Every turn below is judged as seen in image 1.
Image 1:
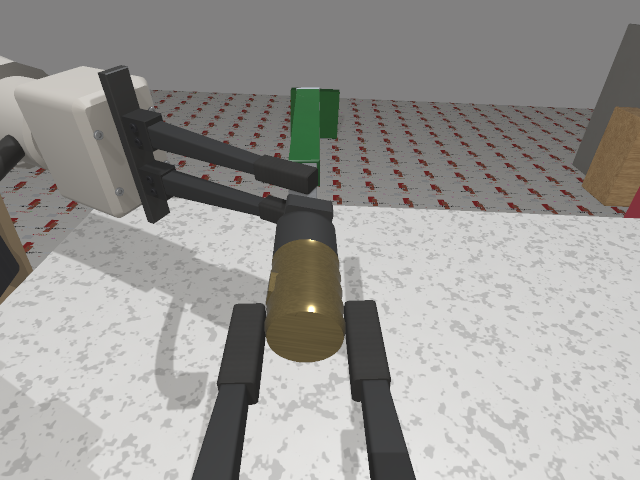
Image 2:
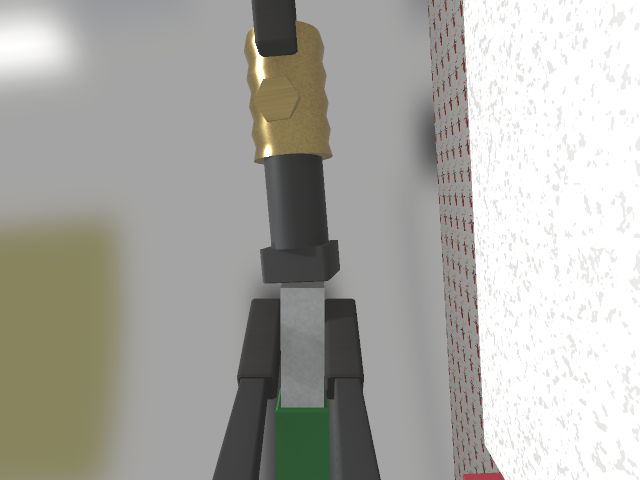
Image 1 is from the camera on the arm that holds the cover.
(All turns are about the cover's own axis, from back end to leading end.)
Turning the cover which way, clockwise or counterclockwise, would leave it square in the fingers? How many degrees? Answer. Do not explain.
13° counterclockwise
